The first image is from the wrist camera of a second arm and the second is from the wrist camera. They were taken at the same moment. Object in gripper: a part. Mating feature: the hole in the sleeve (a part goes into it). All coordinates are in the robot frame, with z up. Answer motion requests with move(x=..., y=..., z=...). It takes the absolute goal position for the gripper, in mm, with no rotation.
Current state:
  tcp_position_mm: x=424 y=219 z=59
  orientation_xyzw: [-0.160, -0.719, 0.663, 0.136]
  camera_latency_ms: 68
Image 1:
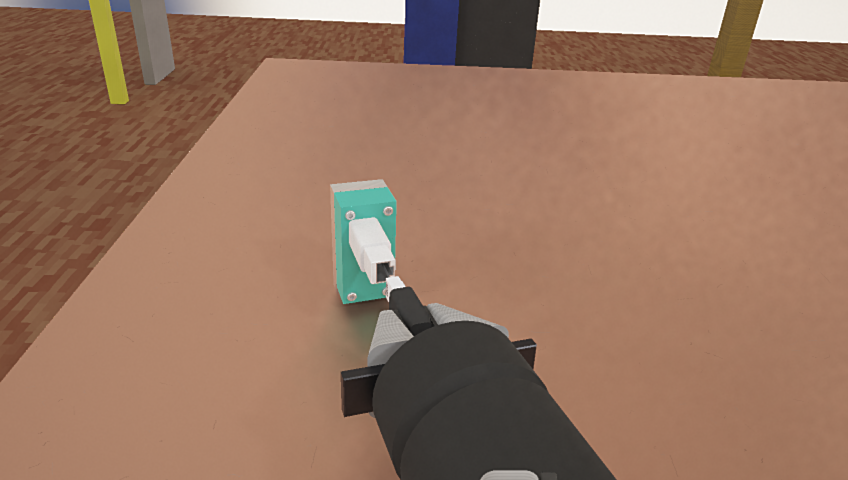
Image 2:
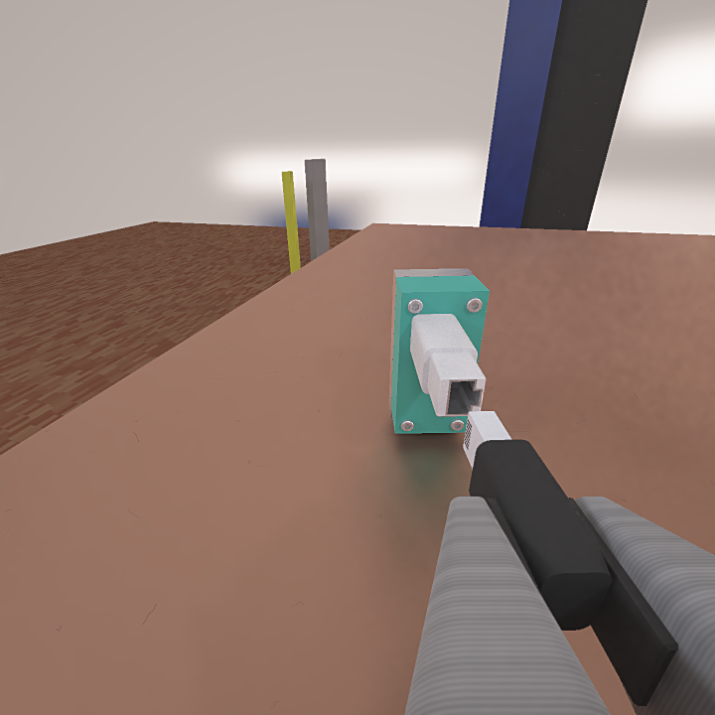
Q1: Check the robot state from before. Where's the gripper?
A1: x=424 y=219 z=59
